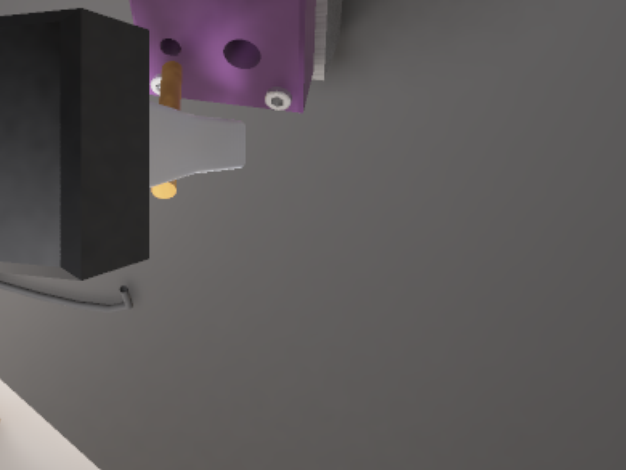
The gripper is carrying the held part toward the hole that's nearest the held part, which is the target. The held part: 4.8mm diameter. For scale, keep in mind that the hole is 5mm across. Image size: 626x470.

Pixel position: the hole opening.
(170, 47)
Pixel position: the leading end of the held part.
(172, 69)
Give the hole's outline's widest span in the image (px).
22 px
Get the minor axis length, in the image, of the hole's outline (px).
16 px
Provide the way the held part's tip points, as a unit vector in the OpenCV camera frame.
[0.05, -0.68, 0.73]
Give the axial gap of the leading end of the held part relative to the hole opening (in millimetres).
2.4 mm
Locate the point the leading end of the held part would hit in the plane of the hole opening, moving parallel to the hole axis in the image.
(175, 62)
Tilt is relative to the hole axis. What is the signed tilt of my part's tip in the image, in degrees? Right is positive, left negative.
-12°
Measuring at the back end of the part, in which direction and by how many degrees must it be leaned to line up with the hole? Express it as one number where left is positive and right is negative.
+12°
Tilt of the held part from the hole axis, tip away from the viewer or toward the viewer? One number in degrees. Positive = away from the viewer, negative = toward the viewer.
10
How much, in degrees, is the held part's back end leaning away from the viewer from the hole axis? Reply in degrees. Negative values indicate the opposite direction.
-10
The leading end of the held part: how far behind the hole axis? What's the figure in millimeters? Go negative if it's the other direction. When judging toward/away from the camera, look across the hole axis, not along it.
3.8
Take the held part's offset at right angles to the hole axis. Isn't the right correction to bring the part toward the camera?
Yes
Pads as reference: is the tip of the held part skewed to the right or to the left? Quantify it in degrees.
Left, 16°
